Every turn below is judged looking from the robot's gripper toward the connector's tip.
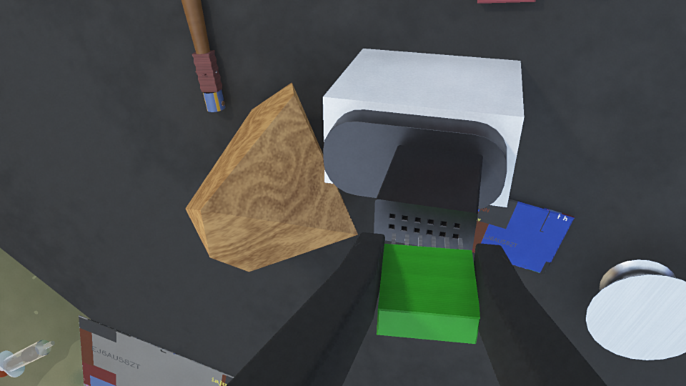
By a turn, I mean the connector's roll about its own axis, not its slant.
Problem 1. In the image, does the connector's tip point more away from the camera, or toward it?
Away
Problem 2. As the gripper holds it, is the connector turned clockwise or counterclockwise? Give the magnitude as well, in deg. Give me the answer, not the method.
0°
